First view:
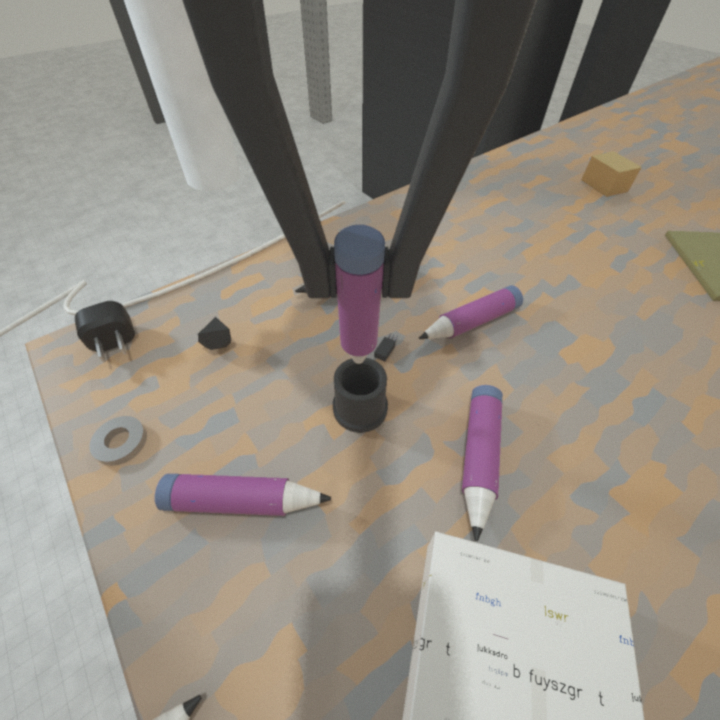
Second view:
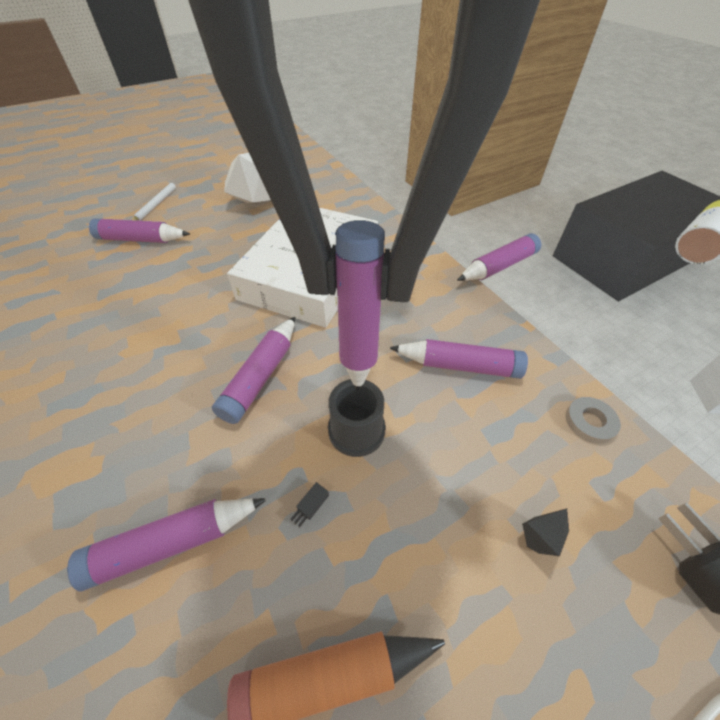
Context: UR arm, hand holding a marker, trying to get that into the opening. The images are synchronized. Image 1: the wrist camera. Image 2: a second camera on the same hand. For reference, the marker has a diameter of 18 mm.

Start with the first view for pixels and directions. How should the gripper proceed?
Tilt the marker's rear end 7° away from the camera, pivoting on its lower end. Then push it straight in.
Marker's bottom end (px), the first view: (358, 364)
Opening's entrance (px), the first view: (360, 377)
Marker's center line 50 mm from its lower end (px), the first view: (359, 305)
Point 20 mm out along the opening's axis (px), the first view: (360, 355)
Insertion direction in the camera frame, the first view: [0.00, 0.64, 0.77]
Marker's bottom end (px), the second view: (358, 389)
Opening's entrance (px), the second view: (356, 400)
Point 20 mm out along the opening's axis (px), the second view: (356, 379)
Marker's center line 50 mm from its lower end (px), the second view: (359, 311)
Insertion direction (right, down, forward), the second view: [0.00, 0.64, 0.77]
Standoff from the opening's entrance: 11.5 mm
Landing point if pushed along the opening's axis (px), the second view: (358, 401)
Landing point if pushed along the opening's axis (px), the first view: (358, 377)

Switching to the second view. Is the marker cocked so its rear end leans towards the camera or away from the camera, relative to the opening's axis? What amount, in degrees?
Away, 7°

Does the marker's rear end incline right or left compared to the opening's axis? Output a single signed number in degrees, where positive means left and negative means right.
-1
